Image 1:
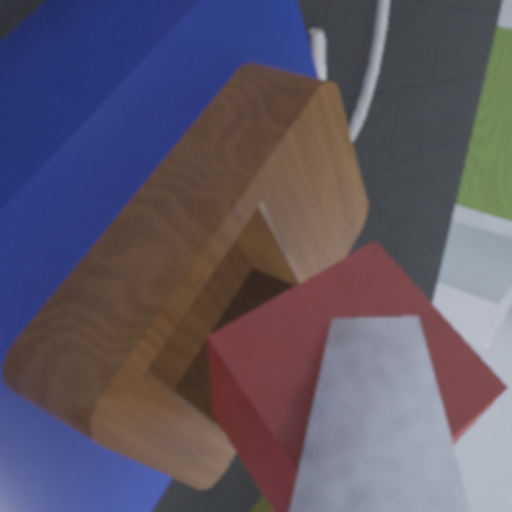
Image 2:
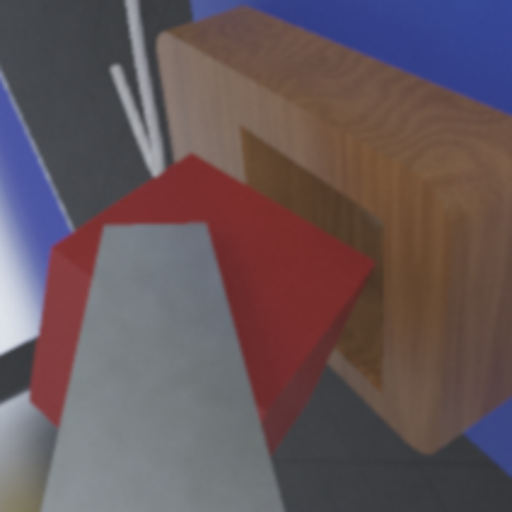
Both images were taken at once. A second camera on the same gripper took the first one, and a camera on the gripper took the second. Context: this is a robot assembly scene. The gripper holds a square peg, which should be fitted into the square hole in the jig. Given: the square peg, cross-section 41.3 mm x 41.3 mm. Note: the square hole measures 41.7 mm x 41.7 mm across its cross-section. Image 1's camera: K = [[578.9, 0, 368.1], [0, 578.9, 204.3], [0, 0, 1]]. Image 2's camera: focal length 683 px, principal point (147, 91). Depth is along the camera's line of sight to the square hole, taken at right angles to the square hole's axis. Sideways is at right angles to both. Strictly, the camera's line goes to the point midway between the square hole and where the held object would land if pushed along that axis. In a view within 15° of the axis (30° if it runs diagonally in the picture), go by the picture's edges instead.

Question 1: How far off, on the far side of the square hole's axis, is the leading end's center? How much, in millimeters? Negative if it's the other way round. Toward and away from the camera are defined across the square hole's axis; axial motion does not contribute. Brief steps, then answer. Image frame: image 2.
Image 2: leading end at (250, 278), square hole at (307, 252)
Image 1: leading end at (290, 330), square hole at (241, 322)
Let g be the gap along the axis, d the offset away from image 2's camera, and s the offset downward in image 2
s ≈ -0.6 mm
In image 2 it looks 13.0 mm out along the axis: 0.89 g + 0.45 d = 13.0
In image 1 it looks -2.8 mm across the axis (down is positive): -0.83 d + 0.56 s = -2.8
Solving: g = 13.1 mm, d = 3.0 mm
Answer: 3.0

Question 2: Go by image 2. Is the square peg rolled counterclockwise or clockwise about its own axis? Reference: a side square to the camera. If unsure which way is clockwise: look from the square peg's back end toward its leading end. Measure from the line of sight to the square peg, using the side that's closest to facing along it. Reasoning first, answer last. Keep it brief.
Across its leading end, its midline runs from (172, 225) to (339, 337)
Square to the camera, that would run from (180, 207) to (325, 355)
So it's rolled about 17° counterclockwise
Answer: counterclockwise

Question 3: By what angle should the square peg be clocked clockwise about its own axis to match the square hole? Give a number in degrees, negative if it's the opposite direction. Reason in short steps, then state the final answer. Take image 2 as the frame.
Across its leading end, its midline runs from (172, 225) to (339, 337)
Matched to the square hole, that would run from (169, 245) to (344, 316)
So it's rolled about 16° clockwise
Answer: -16

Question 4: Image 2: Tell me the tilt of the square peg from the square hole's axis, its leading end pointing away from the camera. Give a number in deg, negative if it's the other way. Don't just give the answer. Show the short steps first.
If it were straight, the square peg would be seen about 68° from end-on
It's seen about 45° from end-on
Its back end leans 68 - 45 = 23° closer to the camera, so its leading end points farther from the camera
Answer: 23
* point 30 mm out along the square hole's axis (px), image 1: (351, 371)
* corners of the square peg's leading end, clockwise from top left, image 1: (207, 336), (375, 240), (346, 326), (212, 414)
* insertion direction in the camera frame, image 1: [-0.89, -0.29, 0.36]
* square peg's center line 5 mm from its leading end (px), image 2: (237, 290)
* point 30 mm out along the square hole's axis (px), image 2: (185, 315)
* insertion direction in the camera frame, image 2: [0.88, -0.33, 0.35]
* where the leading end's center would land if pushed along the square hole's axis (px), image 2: (300, 252)
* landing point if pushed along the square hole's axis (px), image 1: (244, 310)
